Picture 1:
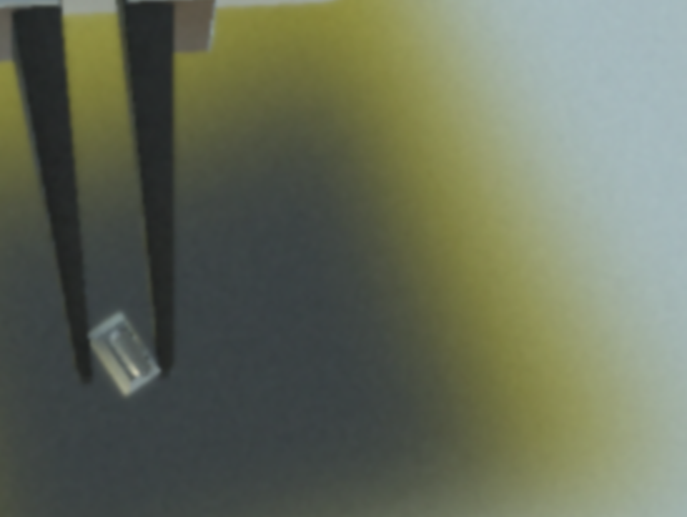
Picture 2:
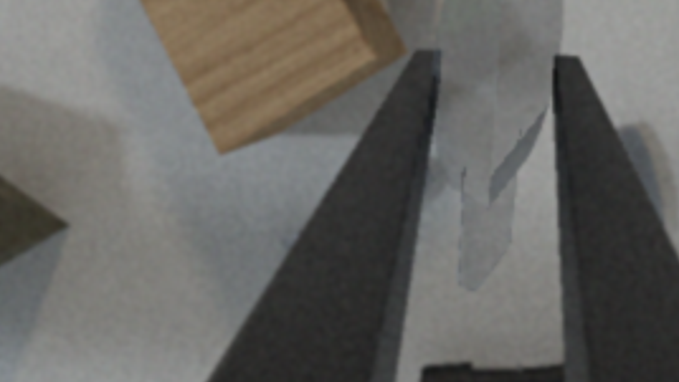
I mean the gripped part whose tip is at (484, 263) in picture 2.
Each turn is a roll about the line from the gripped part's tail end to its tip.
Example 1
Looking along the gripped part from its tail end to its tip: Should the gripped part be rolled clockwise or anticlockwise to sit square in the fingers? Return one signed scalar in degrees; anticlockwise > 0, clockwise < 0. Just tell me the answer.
31

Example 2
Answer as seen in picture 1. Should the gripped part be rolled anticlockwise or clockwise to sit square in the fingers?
clockwise

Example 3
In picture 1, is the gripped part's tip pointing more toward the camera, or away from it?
toward
